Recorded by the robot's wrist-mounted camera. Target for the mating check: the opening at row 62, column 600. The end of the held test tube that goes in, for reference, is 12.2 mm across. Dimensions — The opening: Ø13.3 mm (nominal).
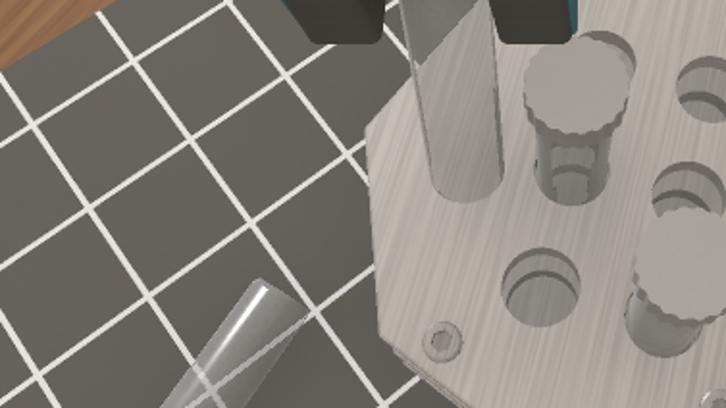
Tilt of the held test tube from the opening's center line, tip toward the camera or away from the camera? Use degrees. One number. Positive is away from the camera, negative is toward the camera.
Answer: -15
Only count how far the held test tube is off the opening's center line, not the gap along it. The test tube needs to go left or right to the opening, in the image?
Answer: Right
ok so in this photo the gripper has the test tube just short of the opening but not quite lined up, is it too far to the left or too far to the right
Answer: too far to the left
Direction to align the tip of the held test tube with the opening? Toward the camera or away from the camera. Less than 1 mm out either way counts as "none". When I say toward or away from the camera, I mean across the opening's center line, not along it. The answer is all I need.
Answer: Away
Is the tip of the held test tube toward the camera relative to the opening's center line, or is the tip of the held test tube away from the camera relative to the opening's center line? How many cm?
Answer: Toward, 2.29 cm
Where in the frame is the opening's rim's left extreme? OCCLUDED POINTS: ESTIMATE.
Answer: (564, 64)
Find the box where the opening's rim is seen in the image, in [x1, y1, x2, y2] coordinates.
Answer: [564, 30, 636, 96]
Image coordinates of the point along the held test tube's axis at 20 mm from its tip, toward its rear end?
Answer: (458, 103)
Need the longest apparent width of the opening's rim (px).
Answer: 72 px
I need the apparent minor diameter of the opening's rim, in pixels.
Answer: 66 px
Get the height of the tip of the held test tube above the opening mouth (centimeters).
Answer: 0.90 cm
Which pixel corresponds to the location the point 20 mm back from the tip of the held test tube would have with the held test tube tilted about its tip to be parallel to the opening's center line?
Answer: (457, 133)
